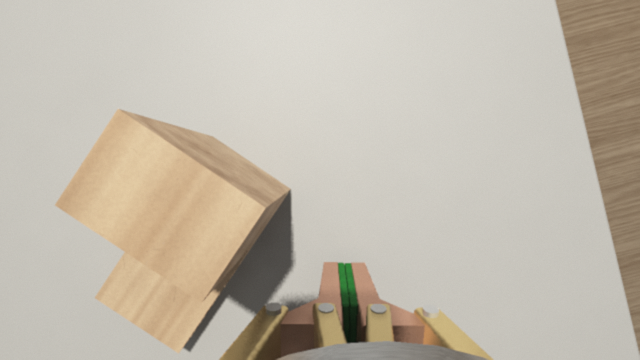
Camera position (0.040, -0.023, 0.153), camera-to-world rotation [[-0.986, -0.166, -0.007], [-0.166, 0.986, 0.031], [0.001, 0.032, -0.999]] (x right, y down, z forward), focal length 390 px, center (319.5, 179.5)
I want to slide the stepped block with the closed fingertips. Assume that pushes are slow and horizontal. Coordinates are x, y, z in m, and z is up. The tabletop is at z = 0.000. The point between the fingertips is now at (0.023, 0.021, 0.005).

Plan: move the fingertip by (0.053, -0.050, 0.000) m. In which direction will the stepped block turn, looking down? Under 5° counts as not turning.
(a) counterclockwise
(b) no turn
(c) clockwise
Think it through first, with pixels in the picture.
The push goes from (343, 287) to (226, 136).
In the picture, it goes mostly up.
The center of mass is at (199, 216). Projected to the push's height, it's at (219, 208).
The push's line passes right of the center of mass.
Pushing up, right of the center of mass, turns it counterclockwise.
Answer: a
